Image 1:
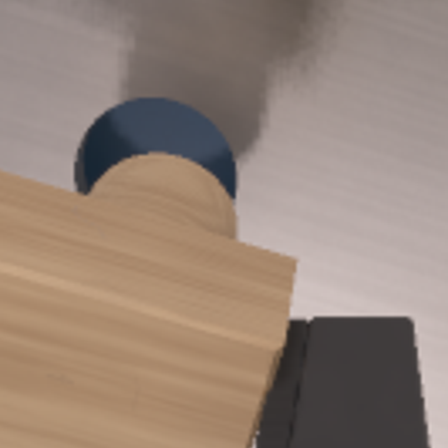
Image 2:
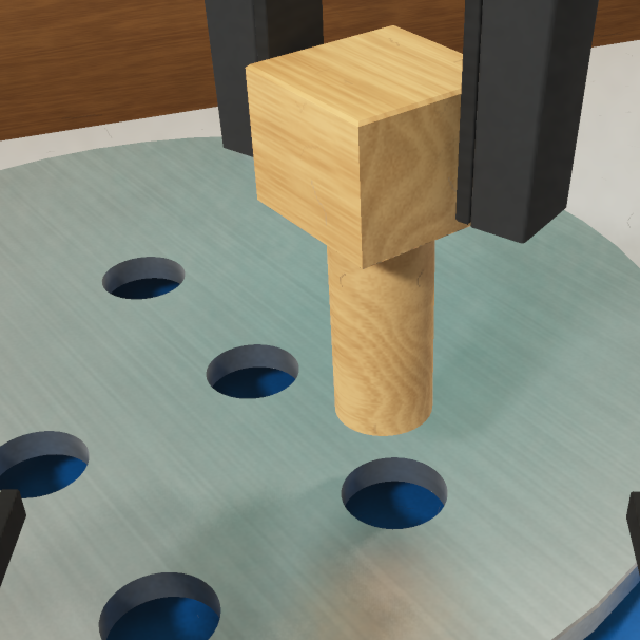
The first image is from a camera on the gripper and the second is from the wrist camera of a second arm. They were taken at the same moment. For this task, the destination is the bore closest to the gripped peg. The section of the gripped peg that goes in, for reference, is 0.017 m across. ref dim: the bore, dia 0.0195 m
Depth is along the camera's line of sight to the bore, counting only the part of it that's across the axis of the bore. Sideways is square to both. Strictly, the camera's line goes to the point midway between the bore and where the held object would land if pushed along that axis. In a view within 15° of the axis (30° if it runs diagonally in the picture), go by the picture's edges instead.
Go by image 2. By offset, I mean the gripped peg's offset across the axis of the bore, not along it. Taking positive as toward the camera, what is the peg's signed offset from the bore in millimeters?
-2.5 mm

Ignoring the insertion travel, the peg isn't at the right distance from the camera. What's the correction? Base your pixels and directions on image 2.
Bring it closer to the camera.

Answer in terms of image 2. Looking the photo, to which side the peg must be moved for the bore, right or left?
Right

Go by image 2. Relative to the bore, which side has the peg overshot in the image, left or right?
Left
